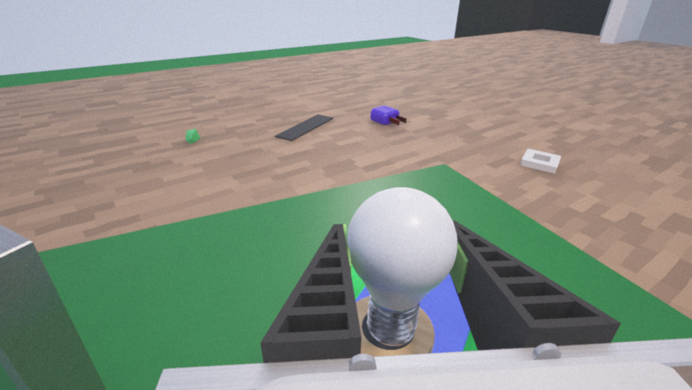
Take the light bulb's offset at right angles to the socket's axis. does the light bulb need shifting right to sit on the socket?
no
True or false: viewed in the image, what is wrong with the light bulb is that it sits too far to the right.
True
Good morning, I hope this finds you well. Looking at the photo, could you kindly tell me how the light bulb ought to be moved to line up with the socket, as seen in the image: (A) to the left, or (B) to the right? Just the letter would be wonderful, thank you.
A
